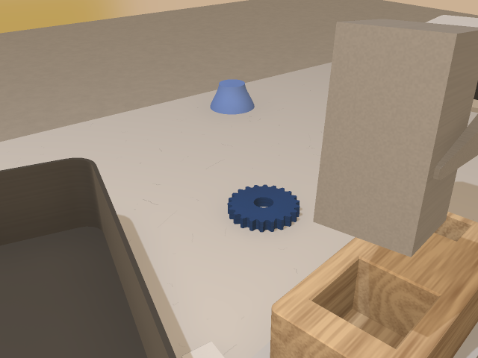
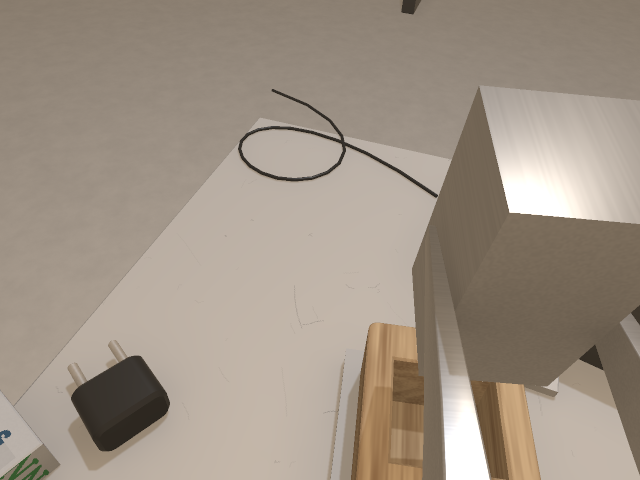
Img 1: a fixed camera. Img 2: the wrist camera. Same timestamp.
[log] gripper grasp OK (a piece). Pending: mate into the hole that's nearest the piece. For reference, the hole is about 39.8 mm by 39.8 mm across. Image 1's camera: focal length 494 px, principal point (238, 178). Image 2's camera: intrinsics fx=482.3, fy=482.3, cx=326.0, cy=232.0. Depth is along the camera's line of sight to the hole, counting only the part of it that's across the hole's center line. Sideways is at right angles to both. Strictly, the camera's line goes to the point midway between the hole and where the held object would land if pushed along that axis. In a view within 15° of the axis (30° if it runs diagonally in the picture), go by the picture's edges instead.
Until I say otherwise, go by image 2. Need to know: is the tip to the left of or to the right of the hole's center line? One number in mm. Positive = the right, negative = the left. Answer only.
-3.9
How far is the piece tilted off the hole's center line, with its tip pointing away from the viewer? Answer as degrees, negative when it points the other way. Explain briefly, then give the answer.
If it were straight, the piece would be seen about 40° from end-on
It's seen about 35° from end-on
Its top leans 40 - 35 = 5° toward the viewer, so its tip points away from the viewer
Answer: 5
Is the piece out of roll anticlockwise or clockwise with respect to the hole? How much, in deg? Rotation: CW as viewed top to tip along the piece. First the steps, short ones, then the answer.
Across its tip, its midline runs from (415, 318) to (533, 328)
Matched to the hole, that would run from (414, 313) to (534, 332)
So it's rolled about 5° anticlockwise
Answer: 5° anticlockwise
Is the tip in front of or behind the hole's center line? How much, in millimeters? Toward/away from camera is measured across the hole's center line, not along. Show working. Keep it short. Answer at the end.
Image 2: tip at (474, 323), hole at (446, 413)
Image 1: tip at (380, 221), hole at (375, 297)
Let g be the gap along the axis, d the offset away from image 2's camera, and s the offset to the right in image 2
s ≈ -3.9 mm
In image 2 it looks 28.3 mm out along the axis: 0.5 g + 0.87 d + 0.02 s = 28.3
In image 1 it looks 28.4 mm out along the axis: 0.76 g - 0.44 d + 0.48 s = 28.4
Solving: g = 44.1 mm, d = 7.3 mm
Answer: 7.3 mm behind
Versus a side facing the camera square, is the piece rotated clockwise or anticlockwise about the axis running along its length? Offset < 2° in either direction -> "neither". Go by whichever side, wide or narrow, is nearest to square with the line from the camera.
anticlockwise
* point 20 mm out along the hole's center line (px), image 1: (381, 260)
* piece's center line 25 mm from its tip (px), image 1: (391, 159)
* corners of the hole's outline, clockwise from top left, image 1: (311, 299), (359, 257), (439, 294), (395, 347)
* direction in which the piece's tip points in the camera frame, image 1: [-0.05, 0.93, 0.37]
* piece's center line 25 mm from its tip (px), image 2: (502, 279)
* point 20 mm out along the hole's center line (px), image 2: (459, 386)
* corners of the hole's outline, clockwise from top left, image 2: (394, 358), (495, 372), (509, 479), (390, 460)
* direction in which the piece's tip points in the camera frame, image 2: [-0.07, 0.62, 0.78]
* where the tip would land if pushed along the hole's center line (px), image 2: (444, 392)
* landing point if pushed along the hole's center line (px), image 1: (367, 307)
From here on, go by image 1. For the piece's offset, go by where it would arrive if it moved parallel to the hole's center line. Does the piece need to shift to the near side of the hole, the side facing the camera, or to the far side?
far
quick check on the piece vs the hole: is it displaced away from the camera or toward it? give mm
toward the camera, 7.8 mm
